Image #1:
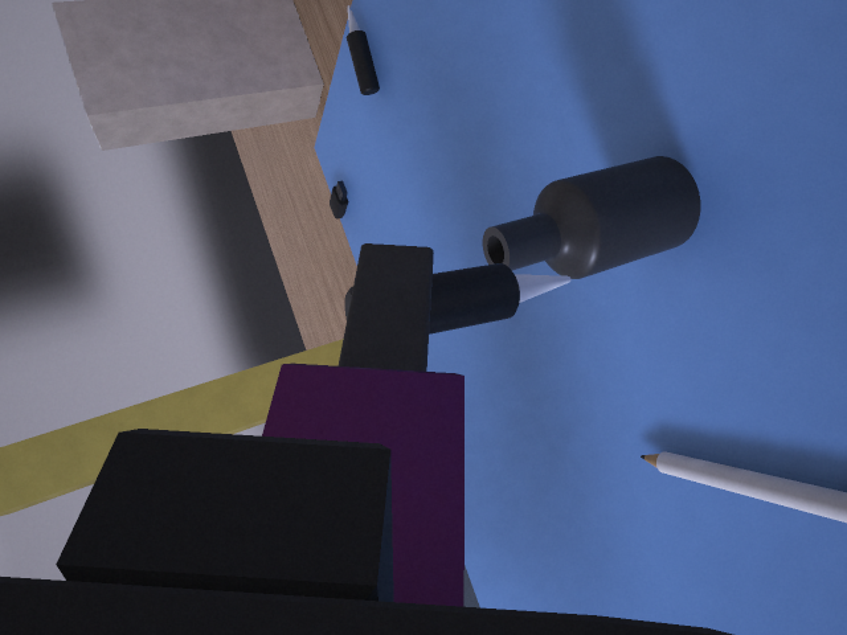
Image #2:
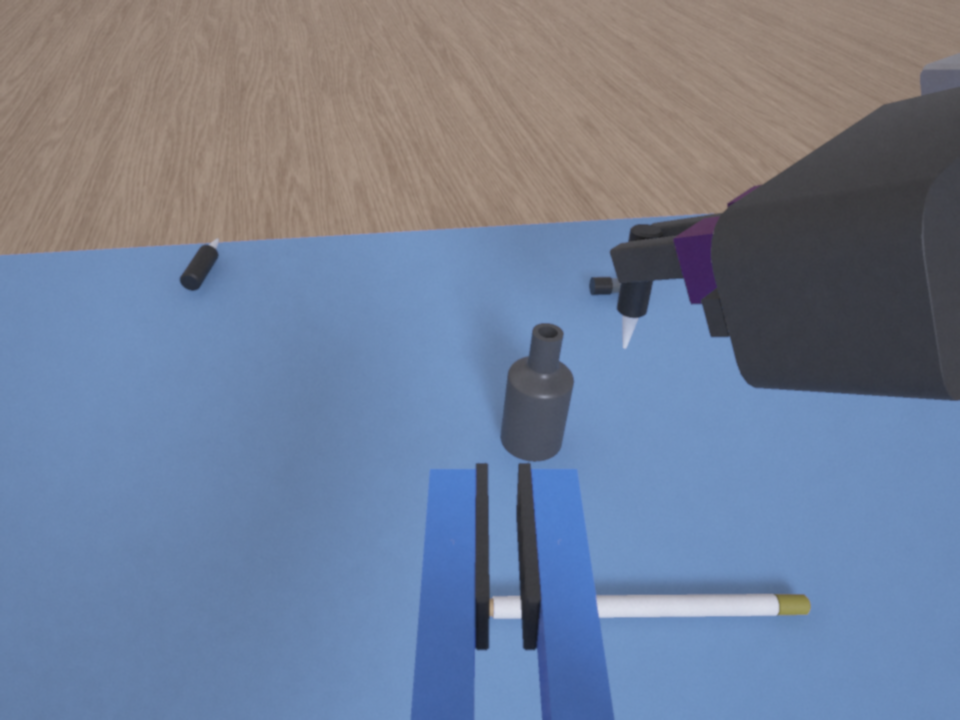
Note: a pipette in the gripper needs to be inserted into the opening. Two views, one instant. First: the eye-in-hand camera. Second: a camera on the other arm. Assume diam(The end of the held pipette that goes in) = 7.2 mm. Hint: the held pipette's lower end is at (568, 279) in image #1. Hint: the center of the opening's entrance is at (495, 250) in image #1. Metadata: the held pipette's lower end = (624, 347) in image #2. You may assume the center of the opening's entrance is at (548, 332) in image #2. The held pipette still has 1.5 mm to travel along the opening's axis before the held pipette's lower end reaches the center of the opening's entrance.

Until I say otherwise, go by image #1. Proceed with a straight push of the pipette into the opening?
No. Swing the pipette's tail end 7° down in the image, pivoting on its tip. Shift the pipette 12.2 mm up in the image and 29.9 mm away from the camera. Then guide it straight in.
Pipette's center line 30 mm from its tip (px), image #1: (451, 300)
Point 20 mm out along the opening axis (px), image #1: (432, 268)
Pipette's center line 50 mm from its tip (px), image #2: (646, 232)
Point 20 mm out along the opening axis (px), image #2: (554, 292)
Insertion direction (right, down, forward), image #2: [-0.07, 0.78, 0.63]
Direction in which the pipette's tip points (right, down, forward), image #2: [-0.05, 0.84, 0.53]
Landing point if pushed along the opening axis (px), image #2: (623, 350)
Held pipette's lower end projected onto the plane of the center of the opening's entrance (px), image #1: (573, 277)
